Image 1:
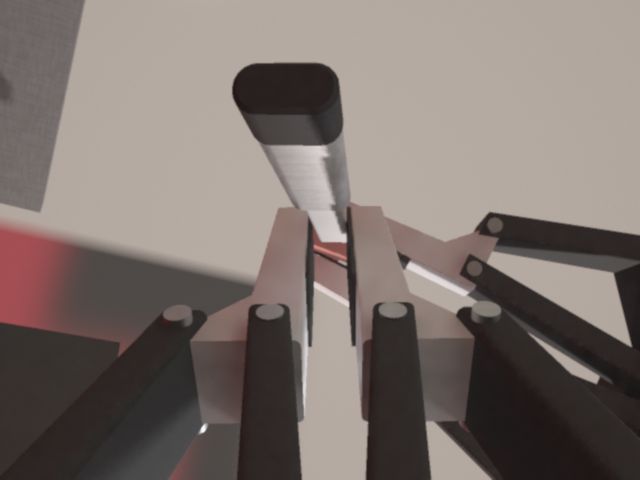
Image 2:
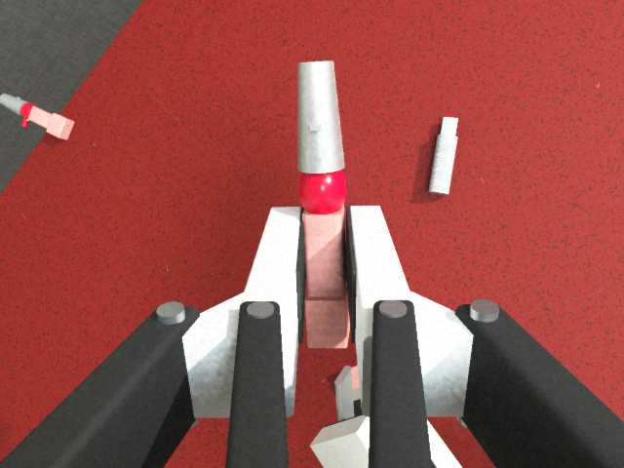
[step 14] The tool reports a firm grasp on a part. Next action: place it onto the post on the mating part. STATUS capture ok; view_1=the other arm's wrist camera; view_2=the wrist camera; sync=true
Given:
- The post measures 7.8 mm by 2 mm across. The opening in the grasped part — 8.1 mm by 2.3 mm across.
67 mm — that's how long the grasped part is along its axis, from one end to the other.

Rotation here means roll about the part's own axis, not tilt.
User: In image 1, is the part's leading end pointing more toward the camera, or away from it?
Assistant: Toward
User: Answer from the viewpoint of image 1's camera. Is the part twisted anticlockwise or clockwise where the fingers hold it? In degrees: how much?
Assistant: Anticlockwise, 6.7 degrees
